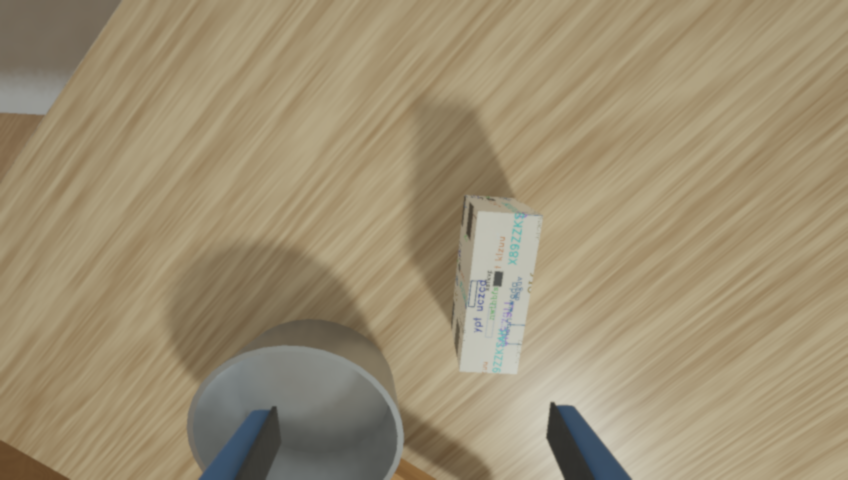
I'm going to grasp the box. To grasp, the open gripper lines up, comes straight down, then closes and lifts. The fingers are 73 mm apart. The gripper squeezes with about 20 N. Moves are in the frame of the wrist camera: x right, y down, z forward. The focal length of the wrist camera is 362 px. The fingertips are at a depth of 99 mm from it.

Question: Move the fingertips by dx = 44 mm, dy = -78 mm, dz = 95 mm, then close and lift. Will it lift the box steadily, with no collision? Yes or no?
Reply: No

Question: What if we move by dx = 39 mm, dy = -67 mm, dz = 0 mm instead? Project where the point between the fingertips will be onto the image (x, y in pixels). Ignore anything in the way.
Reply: (558, 176)

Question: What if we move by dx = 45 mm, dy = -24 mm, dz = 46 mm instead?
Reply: (530, 302)

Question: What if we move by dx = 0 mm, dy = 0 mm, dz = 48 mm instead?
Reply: (417, 362)

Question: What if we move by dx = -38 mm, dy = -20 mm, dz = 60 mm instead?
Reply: (331, 306)
